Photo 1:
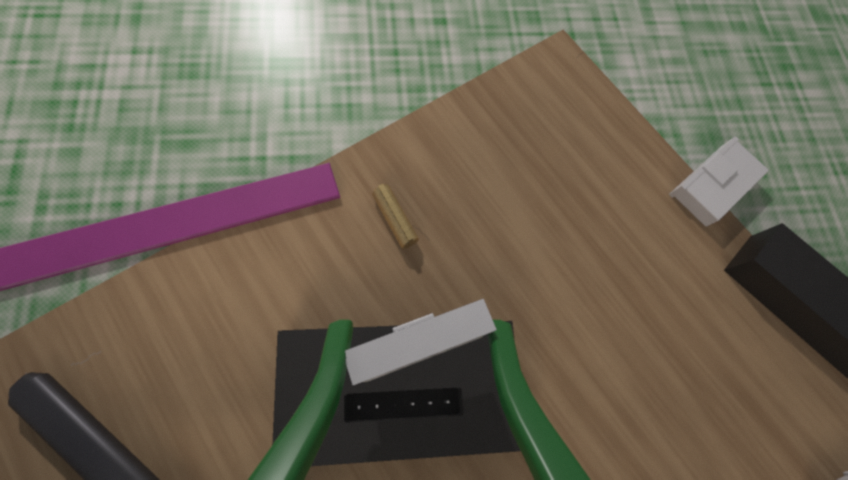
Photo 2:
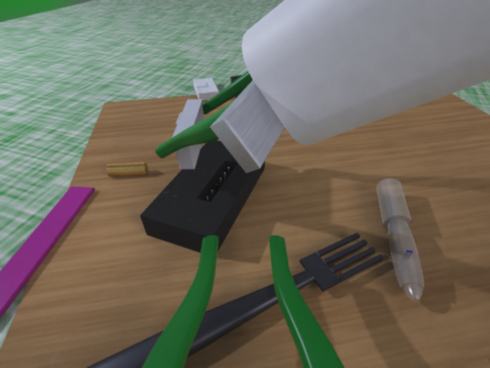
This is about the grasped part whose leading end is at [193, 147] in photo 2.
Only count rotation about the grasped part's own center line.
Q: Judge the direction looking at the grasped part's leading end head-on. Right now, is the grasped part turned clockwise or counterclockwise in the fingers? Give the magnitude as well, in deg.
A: Clockwise, 20°
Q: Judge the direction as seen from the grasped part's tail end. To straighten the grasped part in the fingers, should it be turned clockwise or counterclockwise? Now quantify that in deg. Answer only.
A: Clockwise, 20°
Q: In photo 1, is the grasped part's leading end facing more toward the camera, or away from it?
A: Away
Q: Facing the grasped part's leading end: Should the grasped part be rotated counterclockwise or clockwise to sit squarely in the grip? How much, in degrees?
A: Counterclockwise, 20°
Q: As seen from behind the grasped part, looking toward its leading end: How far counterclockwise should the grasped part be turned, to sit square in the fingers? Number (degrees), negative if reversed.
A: -20
